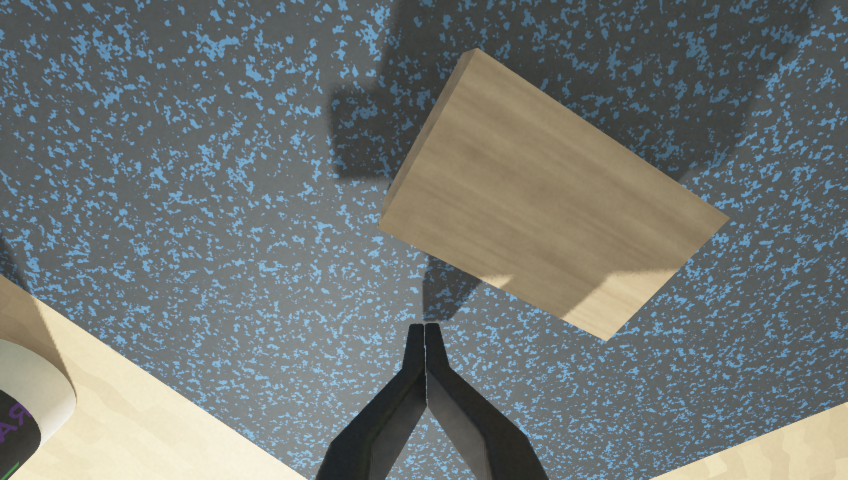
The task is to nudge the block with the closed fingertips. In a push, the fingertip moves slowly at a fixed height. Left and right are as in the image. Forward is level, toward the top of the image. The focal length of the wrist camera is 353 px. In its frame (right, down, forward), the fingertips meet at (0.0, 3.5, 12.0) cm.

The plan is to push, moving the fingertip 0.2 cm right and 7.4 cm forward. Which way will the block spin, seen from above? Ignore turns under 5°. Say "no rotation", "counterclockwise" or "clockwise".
clockwise

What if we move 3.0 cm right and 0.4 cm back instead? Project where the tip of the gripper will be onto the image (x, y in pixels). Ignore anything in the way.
(512, 351)

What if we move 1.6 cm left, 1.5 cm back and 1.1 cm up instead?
(377, 404)
